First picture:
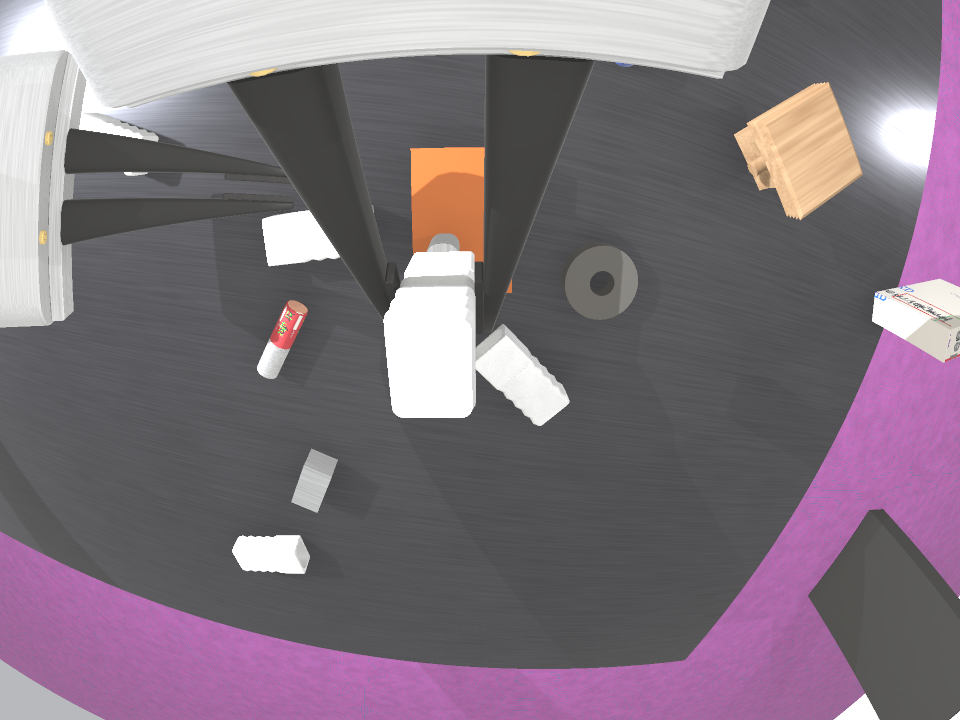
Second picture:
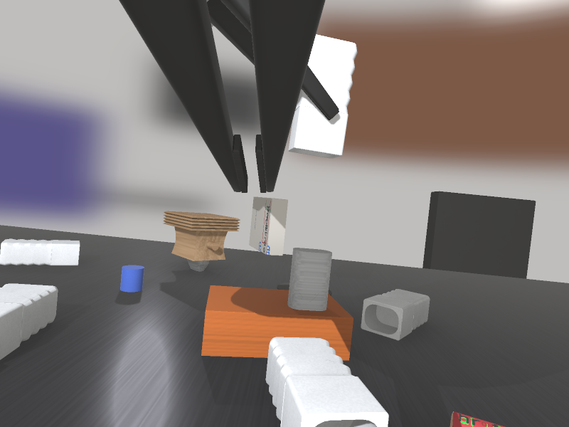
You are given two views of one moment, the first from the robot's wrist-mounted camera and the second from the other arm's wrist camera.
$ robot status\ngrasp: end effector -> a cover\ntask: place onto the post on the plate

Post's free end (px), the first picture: (442,266)
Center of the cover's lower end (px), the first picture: (444,289)
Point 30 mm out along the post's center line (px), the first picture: (439,283)
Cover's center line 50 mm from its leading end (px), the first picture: (432,354)
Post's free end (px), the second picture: (312,250)
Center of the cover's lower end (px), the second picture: (314,153)
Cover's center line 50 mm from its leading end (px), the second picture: (327,61)
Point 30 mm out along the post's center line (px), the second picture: (318,195)
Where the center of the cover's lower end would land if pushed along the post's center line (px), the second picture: (304,249)
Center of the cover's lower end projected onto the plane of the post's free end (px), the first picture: (449,258)
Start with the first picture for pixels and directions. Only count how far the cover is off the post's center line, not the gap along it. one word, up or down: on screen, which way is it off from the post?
up
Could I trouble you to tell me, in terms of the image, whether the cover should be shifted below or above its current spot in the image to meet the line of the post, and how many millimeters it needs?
Below, 3.8 mm
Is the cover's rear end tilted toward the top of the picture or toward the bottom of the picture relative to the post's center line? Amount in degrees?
Down, 2°
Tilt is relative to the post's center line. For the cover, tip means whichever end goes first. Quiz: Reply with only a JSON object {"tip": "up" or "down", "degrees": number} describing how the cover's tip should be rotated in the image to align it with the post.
{"tip": "down", "degrees": 2}
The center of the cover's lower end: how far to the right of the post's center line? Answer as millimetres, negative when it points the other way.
3.1
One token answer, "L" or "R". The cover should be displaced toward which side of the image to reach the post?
L
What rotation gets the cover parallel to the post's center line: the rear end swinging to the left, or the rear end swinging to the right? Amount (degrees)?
Right, 1°
